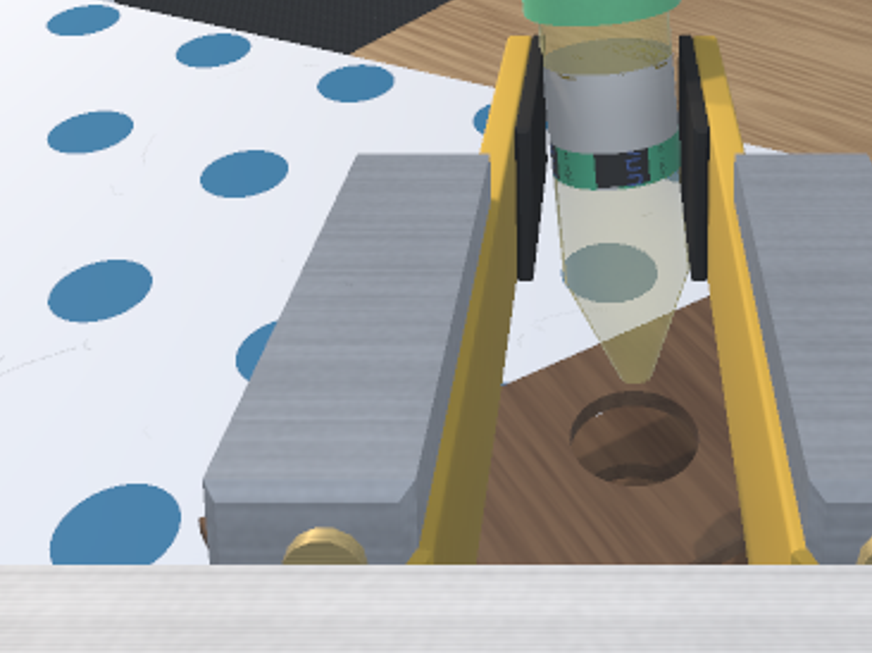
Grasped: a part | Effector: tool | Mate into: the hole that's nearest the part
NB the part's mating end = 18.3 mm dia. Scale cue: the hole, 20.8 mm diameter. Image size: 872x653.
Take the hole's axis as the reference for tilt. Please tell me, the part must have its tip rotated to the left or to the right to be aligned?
To the left.
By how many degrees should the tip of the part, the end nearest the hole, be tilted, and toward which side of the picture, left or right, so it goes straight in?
5° to the left
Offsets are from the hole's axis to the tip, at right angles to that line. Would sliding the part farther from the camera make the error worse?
No
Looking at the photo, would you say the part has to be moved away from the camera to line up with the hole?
Yes
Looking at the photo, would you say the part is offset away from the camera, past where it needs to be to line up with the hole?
No
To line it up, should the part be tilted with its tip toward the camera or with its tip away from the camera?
Tilt it 12° with its tip away from the camera.
